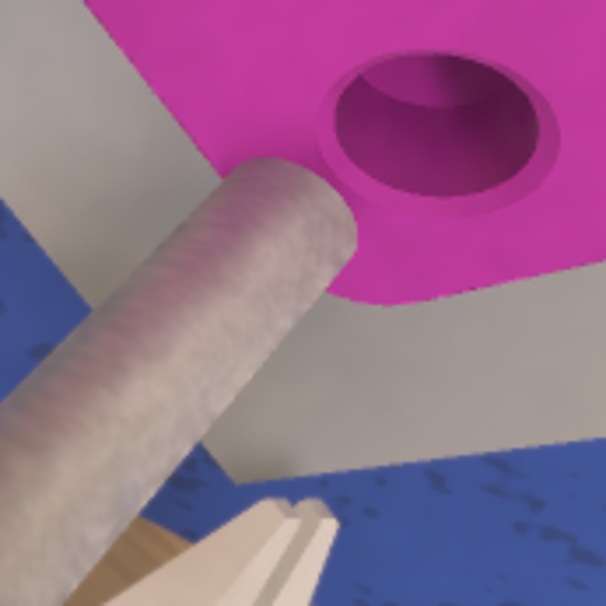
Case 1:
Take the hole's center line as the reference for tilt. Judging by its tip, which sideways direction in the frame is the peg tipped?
Right
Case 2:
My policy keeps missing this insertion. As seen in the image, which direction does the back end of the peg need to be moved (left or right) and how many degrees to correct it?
Right, 21 degrees
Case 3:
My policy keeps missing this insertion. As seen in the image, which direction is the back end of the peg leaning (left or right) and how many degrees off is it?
Left, 21 degrees
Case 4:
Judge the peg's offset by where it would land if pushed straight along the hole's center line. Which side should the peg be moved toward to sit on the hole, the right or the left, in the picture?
right
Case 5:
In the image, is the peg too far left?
Yes
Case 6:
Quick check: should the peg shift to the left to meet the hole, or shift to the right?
It should shift to the right.
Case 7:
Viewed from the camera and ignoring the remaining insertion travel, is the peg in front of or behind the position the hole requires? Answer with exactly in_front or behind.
behind
